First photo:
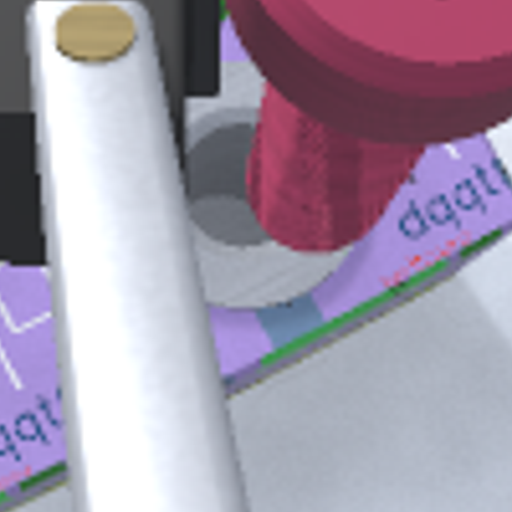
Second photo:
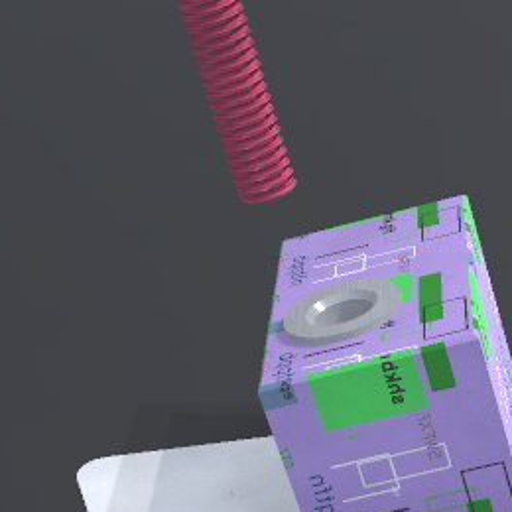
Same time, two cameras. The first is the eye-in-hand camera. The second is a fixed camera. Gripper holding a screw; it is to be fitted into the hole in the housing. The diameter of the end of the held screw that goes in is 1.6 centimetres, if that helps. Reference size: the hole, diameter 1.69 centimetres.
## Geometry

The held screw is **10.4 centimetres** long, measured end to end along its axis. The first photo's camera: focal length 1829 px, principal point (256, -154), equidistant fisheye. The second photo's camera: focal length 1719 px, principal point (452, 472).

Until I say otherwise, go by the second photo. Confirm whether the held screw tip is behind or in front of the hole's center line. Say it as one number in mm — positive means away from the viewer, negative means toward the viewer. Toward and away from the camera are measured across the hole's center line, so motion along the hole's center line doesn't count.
-0.2
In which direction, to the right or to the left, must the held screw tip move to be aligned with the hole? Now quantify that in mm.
Right, 9.0 mm
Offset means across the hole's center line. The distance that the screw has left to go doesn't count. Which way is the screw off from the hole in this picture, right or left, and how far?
Left, 9.0 mm
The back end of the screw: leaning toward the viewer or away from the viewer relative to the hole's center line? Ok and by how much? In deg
Away, 1.5°
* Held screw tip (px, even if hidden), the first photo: (316, 186)
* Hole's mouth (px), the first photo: (243, 182)
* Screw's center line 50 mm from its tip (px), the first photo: (356, 88)
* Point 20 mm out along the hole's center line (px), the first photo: (253, 154)
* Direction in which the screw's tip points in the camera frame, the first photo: [-0.04, 0.35, 0.94]
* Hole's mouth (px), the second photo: (341, 307)
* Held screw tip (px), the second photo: (268, 192)
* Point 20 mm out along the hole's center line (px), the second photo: (320, 241)
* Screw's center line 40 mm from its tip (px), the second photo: (222, 45)
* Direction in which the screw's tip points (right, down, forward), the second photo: [0.24, 0.85, 0.47]
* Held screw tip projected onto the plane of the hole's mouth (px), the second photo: (310, 317)
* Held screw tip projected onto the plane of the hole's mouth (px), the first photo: (287, 234)
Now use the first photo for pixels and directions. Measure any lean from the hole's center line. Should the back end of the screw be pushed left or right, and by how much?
Right, 1.8°
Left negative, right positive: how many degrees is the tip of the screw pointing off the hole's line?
1.8°
